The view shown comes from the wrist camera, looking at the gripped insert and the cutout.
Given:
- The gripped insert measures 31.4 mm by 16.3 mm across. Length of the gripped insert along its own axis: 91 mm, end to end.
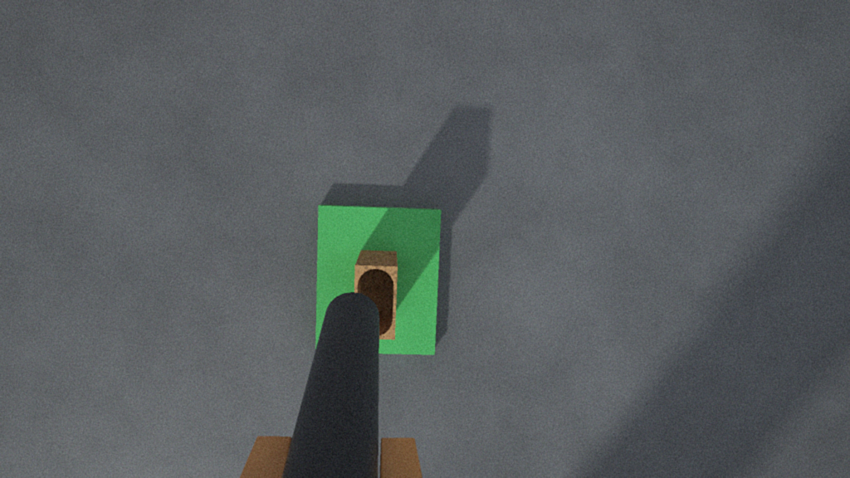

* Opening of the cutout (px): [375, 302]
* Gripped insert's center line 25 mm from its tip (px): [347, 379]
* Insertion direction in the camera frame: [-0.06, -0.12, 0.99]
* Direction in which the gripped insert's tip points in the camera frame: [-0.08, -0.23, 0.97]

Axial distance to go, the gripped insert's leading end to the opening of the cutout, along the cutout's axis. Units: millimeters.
Hard to tell from nearly end-on: about 63 to 90 mm. A side view would help.
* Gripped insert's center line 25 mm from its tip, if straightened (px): [345, 369]
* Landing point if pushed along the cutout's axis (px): [365, 284]
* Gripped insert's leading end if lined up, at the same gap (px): [366, 368]

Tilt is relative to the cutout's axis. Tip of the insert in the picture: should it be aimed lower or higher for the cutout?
lower

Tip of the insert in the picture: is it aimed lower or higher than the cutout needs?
higher

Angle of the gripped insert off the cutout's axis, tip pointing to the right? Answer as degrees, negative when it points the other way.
-1

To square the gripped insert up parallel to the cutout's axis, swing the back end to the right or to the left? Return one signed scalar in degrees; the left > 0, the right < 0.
1

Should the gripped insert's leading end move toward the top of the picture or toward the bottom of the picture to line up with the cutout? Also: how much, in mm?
9 mm down

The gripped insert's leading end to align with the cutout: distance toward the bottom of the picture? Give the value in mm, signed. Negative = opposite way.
9

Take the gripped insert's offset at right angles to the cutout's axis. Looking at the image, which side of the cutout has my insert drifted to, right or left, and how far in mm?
Left, 4 mm
